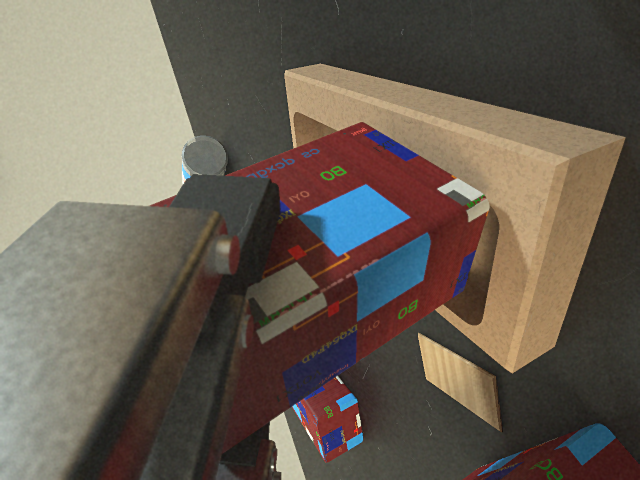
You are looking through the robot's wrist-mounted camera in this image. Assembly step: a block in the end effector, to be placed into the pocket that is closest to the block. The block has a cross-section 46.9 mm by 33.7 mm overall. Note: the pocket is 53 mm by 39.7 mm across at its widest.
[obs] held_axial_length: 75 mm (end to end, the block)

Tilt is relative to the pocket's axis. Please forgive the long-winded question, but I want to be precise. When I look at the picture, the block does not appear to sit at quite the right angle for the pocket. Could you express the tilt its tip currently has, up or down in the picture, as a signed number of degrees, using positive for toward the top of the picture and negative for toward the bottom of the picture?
+6.2°

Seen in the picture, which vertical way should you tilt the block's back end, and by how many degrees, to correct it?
Up, 6.2°

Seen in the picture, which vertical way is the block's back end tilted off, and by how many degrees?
Down, 6.2°

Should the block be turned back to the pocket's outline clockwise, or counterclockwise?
counterclockwise

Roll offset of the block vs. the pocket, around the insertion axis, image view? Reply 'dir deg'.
cw 10.3

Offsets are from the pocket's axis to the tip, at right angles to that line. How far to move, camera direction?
7.4 mm away from the camera.

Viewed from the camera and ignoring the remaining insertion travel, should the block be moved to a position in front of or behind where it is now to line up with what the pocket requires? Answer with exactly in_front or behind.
behind

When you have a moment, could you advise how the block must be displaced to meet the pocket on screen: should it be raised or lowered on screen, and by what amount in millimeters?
Lowered, 8.7 mm
